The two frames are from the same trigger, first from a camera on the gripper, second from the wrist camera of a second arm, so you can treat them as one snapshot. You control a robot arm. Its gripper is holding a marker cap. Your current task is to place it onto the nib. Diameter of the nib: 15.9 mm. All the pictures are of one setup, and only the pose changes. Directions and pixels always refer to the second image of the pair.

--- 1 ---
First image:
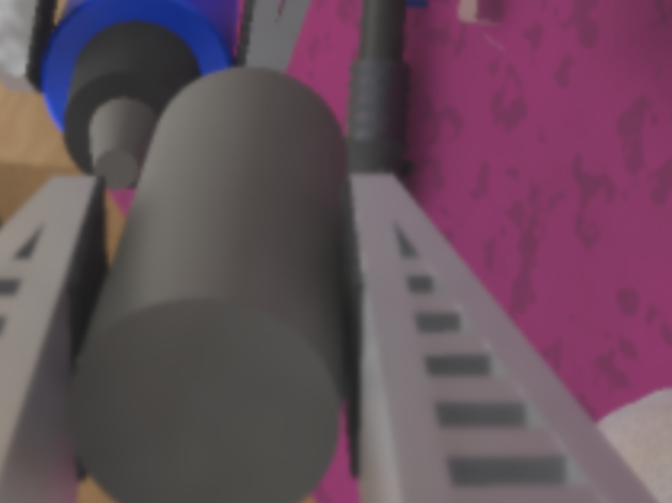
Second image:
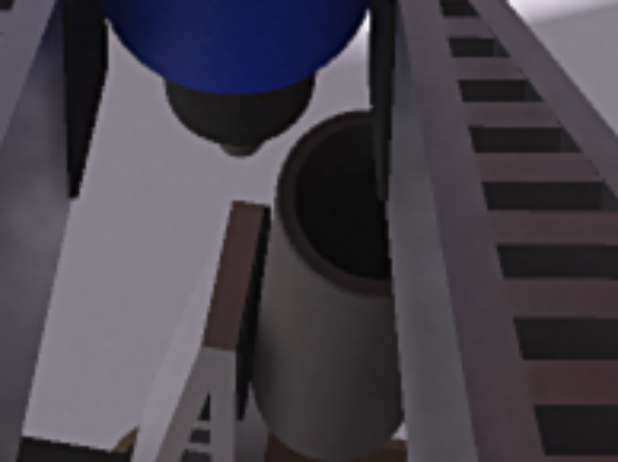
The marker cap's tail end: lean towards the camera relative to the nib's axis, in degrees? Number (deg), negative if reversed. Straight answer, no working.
-1

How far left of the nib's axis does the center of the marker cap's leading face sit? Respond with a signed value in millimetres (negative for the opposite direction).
-13.9

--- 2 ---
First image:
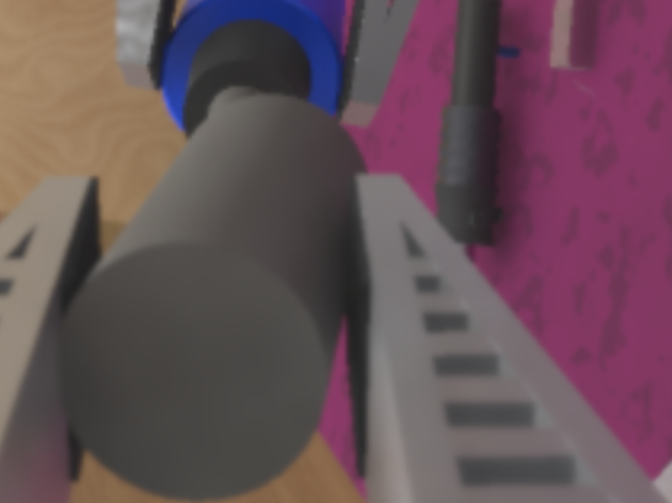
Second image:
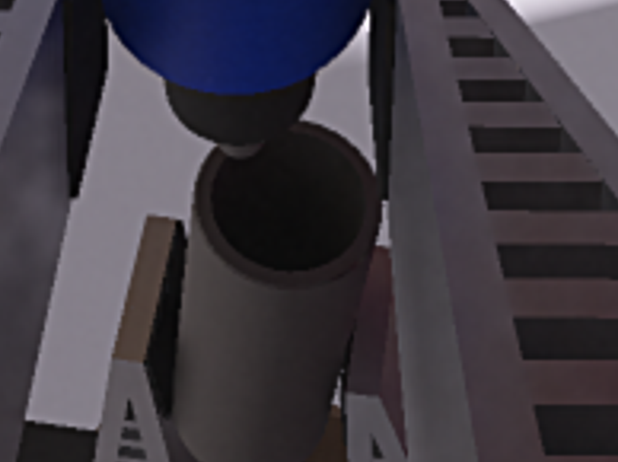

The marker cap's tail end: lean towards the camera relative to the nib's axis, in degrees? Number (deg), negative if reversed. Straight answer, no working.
4

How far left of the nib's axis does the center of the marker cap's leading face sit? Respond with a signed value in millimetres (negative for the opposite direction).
-4.9

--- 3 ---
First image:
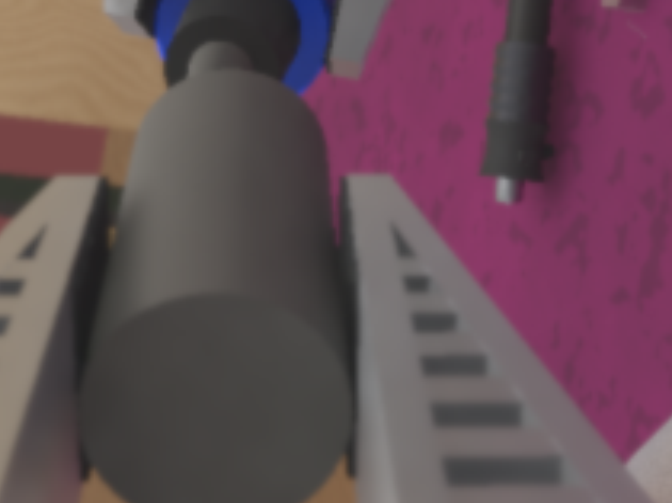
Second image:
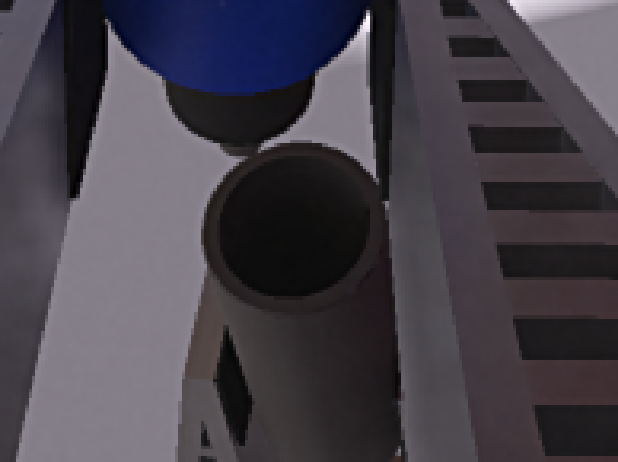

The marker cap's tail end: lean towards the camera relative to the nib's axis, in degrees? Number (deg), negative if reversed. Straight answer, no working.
2

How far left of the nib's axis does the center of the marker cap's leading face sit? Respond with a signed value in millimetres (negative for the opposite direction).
-5.5
